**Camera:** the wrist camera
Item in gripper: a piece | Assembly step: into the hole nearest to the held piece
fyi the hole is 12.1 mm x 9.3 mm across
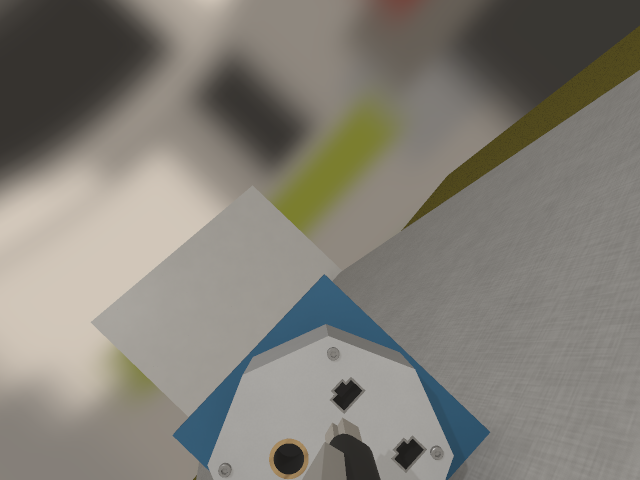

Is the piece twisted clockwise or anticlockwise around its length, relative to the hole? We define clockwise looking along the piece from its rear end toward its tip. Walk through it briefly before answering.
Across its tip, its midline runs from (331, 429) to (352, 442)
Matched to the hole, that would run from (332, 427) to (350, 445)
So it's rolled about 13° anticlockwise
Answer: anticlockwise
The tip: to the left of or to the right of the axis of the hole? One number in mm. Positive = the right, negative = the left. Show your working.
Tip at (341, 436), hole at (347, 395)
Gap along the axis ≈ 34.0 mm
Pushed straight in, it lands at (335, 397)
Its miss has a component of 12.3 px to the left
Scale that way ≈ 2.24 px/mm
Offset = 12.3 / 2.24 = 5.5 mm
Answer: -5.5
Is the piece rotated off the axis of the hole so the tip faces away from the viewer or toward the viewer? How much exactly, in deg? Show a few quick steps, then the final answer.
If it were straight, the piece would be seen about 27° from end-on
It's seen about 27° from end-on
Its rear end leans 27 - 27 = 0°
Answer: 0°
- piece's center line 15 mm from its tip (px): (345, 460)
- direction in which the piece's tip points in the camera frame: [-0.02, 0.04, 1.00]
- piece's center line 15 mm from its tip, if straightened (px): (345, 460)
